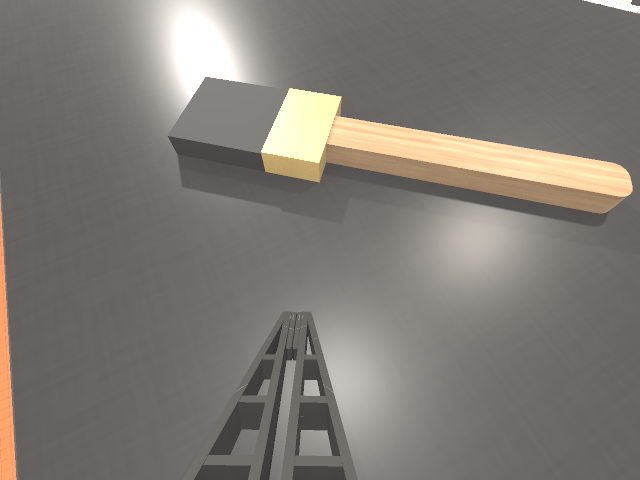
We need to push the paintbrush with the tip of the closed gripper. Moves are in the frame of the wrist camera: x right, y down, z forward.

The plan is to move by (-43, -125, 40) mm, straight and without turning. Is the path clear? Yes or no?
Yes

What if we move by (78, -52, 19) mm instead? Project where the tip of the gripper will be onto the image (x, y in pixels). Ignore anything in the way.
(490, 179)
